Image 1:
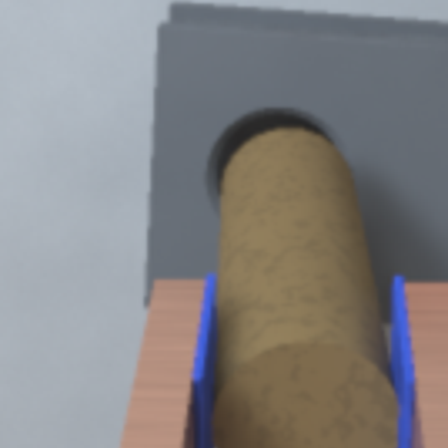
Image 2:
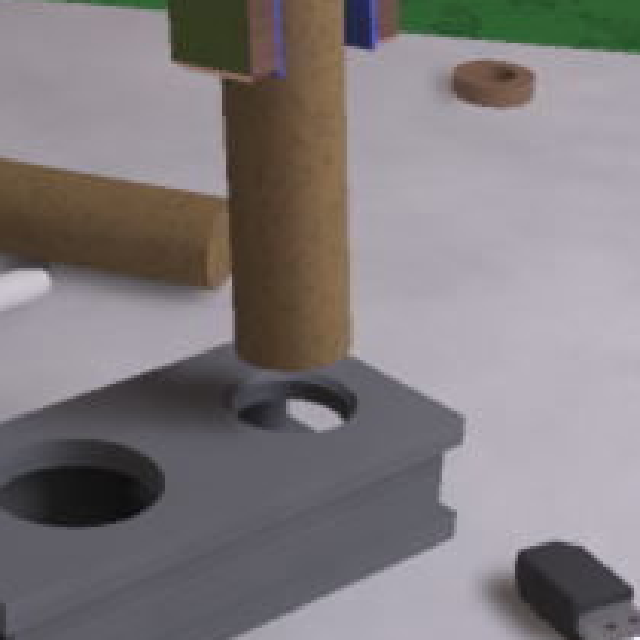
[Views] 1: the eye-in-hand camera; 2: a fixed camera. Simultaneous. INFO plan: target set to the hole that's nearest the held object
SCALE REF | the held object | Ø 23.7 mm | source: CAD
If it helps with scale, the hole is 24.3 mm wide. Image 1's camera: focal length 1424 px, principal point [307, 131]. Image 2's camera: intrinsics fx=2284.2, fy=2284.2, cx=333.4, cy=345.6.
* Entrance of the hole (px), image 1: [279, 178]
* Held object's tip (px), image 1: [288, 192]
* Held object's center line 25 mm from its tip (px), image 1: [292, 249]
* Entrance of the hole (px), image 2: [290, 400]
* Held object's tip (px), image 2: [293, 345]
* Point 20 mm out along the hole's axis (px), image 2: [295, 312]
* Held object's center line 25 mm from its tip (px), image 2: [289, 230]
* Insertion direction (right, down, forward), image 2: [-0.06, 0.89, 0.45]
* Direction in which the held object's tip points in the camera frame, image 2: [0.02, 0.90, 0.43]
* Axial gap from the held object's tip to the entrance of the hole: 14 mm
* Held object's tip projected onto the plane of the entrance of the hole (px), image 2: [289, 406]
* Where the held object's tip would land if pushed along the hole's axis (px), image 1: [289, 170]
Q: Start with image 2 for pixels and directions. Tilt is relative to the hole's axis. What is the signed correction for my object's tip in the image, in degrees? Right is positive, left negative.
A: -5°
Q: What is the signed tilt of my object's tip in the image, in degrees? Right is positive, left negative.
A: 5°
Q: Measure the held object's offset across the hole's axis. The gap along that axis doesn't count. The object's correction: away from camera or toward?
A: Away from the camera.
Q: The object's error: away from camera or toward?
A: Toward the camera.
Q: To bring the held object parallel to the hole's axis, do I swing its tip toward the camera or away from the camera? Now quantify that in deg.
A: 1° away
